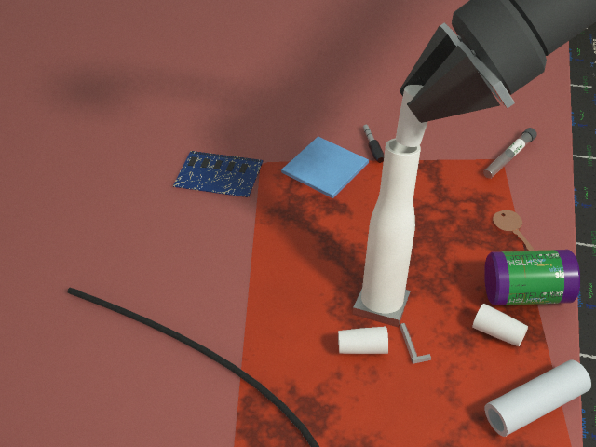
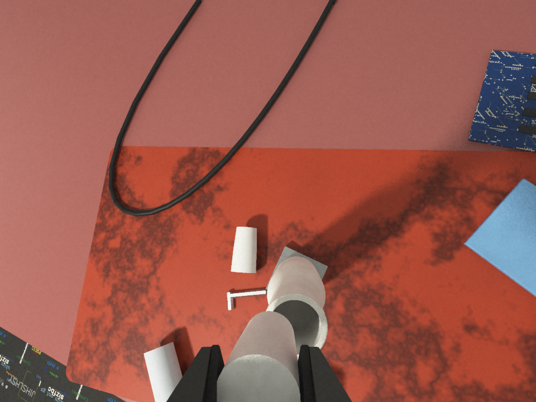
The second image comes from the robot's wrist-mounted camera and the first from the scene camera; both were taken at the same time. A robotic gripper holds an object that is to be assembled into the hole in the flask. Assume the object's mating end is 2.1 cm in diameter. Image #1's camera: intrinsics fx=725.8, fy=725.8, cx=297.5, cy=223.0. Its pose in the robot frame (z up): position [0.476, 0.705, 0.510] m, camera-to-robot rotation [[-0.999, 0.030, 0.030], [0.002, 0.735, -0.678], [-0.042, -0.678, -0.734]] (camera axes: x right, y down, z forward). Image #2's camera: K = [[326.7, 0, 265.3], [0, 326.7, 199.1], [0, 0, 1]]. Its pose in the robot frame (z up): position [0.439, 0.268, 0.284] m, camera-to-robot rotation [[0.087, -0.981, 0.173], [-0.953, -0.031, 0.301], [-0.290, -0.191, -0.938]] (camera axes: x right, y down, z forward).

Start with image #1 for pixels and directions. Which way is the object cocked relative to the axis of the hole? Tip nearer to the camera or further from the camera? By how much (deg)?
nearer, 2°

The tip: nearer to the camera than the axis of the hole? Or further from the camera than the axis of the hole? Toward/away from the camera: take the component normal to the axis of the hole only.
nearer

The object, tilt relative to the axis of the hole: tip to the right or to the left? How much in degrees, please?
left, 5°

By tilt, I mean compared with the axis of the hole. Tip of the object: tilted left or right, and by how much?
Left by 5°

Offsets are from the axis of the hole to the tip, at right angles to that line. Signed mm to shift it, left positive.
3.1 mm

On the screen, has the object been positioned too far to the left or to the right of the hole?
It has been positioned too far to the right.
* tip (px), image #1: (408, 140)
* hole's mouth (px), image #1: (403, 146)
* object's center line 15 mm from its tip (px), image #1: (412, 122)
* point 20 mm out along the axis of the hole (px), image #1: (406, 122)
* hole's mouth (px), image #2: (294, 327)
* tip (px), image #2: (269, 335)
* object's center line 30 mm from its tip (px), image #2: (260, 378)
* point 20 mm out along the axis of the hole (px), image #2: (294, 343)
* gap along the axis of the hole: 9.9 mm
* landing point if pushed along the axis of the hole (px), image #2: (271, 328)
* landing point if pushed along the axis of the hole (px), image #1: (406, 152)
